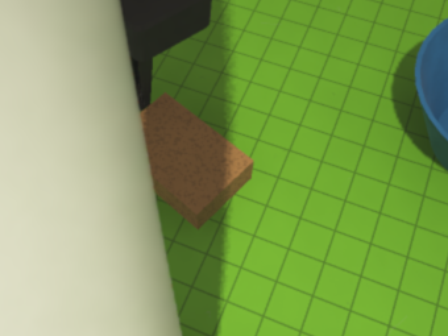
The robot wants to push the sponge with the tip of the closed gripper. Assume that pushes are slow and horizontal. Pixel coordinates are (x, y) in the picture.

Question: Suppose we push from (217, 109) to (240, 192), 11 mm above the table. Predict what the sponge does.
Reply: It slides, and turns clockwise by about 25° (seen from above).

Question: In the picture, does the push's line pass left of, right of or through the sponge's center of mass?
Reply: Right of it

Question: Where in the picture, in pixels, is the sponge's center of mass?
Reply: (181, 158)

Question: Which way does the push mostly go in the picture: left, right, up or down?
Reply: down
